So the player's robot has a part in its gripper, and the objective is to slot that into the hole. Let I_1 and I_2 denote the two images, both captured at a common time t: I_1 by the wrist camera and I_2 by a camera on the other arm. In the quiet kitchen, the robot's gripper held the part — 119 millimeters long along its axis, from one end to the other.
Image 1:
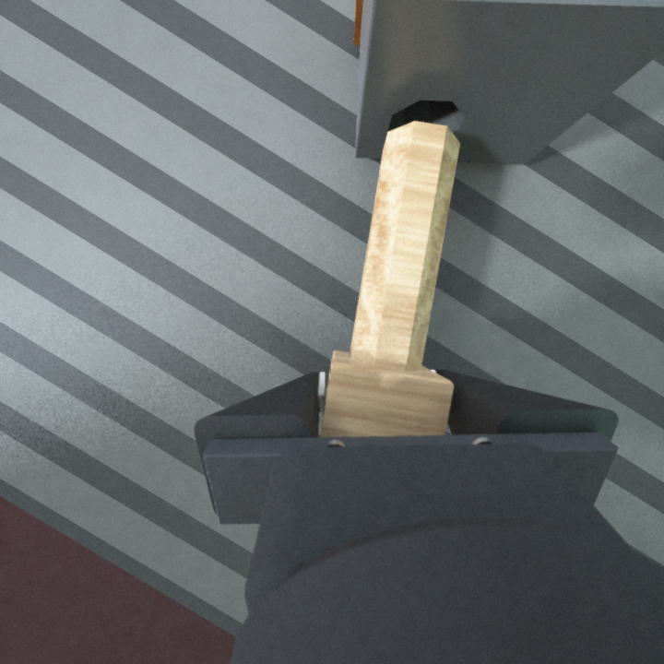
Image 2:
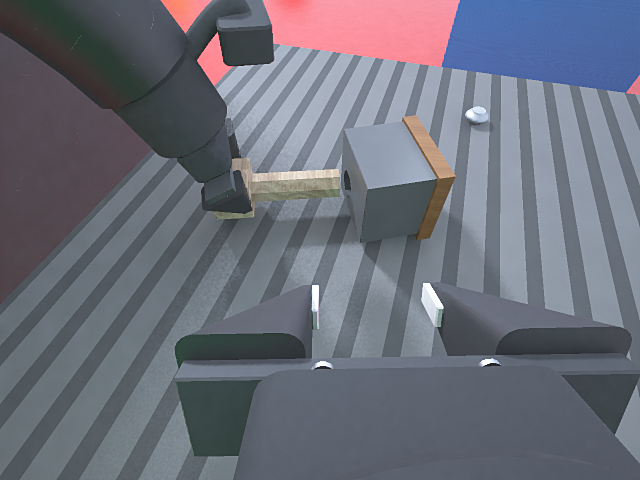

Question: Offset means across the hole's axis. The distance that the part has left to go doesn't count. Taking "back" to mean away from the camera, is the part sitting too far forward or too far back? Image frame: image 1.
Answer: too far forward

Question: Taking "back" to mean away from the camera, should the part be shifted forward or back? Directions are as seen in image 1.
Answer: back

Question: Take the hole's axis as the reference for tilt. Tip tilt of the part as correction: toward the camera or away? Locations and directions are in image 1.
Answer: As correction, the tip should be tilted 2° toward the camera.

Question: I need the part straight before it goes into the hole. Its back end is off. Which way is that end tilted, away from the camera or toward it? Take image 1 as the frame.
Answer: Toward the camera.

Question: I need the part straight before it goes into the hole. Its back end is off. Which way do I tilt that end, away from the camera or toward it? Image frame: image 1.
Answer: Away from the camera.

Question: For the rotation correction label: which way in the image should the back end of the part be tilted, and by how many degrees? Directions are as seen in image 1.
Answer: Right, 6°

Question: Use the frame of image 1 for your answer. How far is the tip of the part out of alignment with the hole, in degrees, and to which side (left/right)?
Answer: 6 degrees, right

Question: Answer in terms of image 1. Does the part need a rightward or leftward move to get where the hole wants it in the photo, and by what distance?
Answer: Rightward, 1 mm

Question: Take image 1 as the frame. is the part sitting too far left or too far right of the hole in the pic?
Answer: too far left
